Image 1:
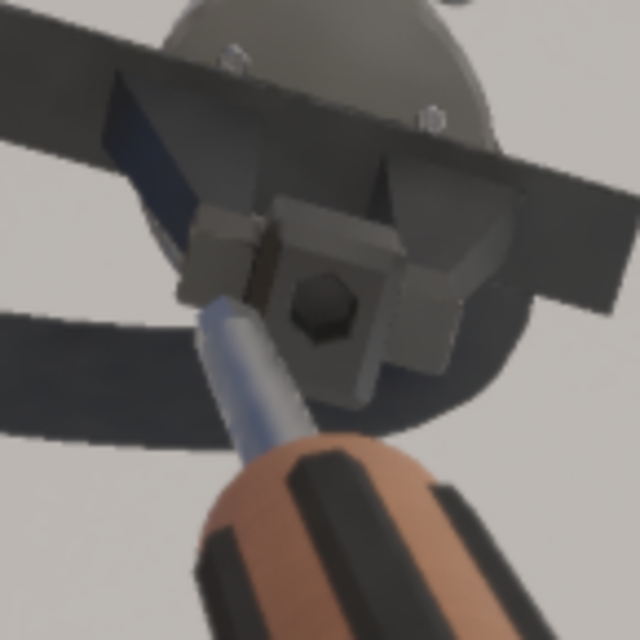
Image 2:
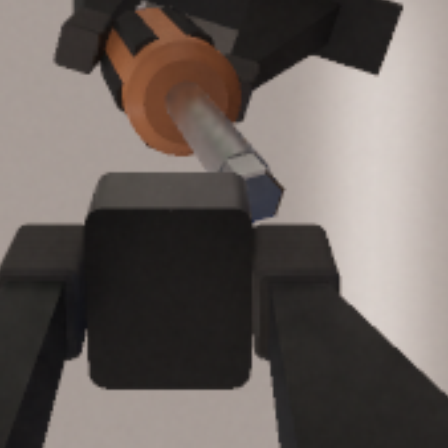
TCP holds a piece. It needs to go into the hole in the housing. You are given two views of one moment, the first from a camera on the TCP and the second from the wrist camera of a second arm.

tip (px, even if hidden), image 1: [226, 328]
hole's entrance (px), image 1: [322, 310]
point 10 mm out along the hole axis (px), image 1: [323, 329]
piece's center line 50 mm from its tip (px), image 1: [293, 478]
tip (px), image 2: [257, 197]
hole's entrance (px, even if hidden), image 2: [172, 239]
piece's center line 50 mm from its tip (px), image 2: [200, 121]
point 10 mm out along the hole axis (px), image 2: [174, 216]
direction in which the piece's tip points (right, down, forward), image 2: [0.15, 0.33, -0.93]
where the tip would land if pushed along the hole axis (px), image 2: [265, 242]
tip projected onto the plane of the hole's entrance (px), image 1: [232, 288]

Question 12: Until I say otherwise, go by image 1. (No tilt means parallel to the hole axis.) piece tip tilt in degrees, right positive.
-8

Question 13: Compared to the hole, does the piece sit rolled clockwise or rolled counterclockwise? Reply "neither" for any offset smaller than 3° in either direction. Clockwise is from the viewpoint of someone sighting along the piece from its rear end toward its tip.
counterclockwise

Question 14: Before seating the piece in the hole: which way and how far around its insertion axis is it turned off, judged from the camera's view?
counterclockwise 17°

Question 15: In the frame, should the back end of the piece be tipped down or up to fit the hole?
up

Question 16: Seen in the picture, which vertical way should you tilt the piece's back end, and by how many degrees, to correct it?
Up, 2°

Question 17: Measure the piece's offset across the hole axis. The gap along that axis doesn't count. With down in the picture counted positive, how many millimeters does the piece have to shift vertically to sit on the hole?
3 mm

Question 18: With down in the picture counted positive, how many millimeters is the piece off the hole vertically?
-3 mm

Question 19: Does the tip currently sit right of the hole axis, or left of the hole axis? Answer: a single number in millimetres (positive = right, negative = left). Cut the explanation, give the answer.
-10

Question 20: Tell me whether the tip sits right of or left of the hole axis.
left
